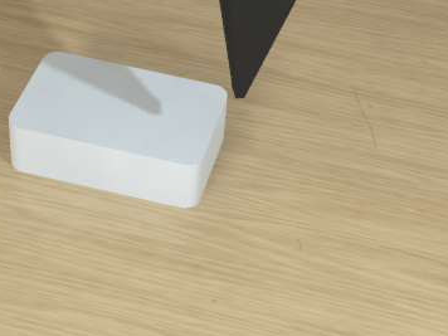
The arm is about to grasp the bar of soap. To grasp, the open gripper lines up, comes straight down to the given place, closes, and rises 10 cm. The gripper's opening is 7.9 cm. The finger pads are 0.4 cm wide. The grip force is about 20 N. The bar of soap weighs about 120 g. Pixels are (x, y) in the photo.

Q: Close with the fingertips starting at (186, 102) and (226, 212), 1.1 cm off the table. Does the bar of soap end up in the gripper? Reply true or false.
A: false
